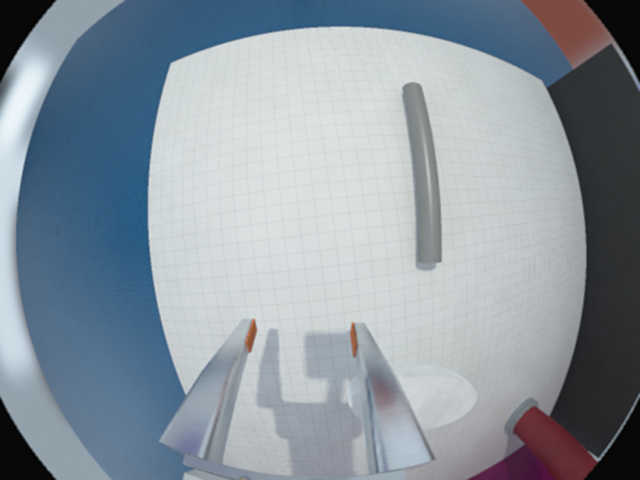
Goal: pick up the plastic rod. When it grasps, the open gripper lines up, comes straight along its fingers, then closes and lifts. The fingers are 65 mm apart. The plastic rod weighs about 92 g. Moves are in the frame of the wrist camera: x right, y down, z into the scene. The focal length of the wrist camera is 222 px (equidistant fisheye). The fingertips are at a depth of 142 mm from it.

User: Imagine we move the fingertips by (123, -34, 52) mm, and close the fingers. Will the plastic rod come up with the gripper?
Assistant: No.

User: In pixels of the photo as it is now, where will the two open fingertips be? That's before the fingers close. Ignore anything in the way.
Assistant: (405, 266) and (460, 265)

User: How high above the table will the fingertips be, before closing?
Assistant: 23 mm

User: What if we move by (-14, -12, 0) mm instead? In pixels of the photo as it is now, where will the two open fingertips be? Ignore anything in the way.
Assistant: (235, 306) and (329, 311)

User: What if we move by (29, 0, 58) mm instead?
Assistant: (303, 302) and (372, 303)

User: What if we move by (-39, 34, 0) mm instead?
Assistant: (213, 358) and (295, 368)

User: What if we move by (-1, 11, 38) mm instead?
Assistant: (267, 320) and (342, 322)

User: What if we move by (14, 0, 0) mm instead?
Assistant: (275, 325) and (370, 326)

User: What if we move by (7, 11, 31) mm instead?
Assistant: (274, 323) and (353, 325)

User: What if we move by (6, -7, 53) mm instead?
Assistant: (277, 296) and (349, 297)
